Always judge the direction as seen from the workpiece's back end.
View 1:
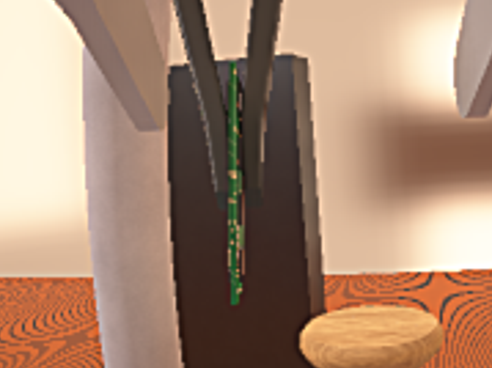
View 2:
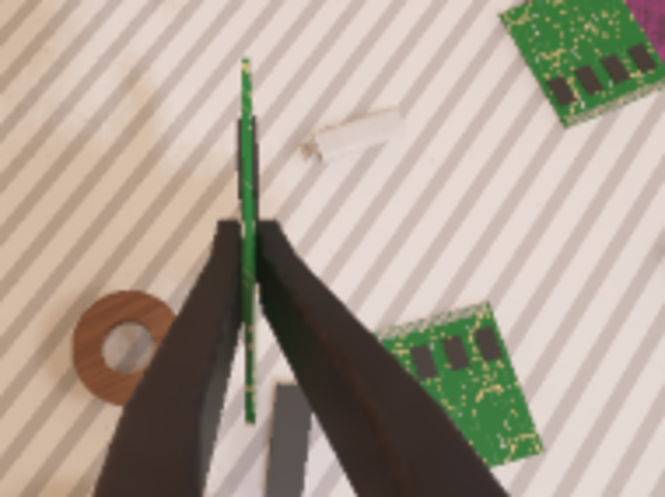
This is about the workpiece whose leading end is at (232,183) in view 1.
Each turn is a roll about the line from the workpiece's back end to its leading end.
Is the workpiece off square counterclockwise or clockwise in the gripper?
counterclockwise
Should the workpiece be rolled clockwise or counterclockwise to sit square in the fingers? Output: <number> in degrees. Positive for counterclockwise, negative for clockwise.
-4
